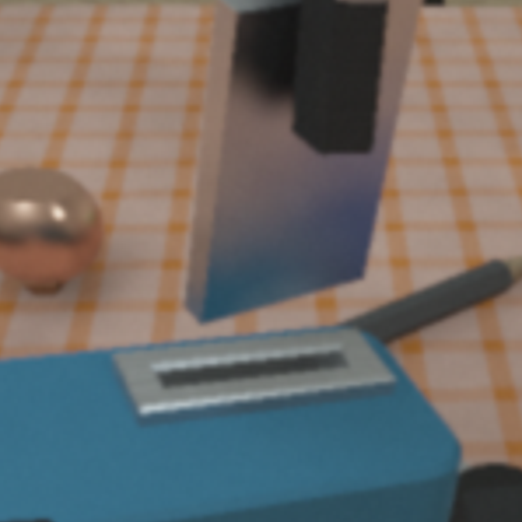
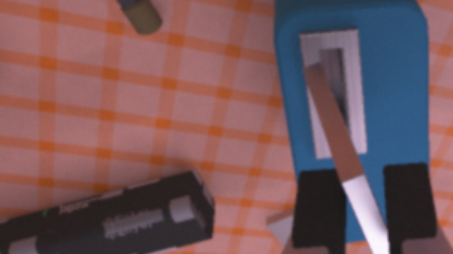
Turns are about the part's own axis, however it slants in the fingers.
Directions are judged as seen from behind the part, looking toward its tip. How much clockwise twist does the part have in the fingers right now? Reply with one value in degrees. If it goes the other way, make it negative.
-14
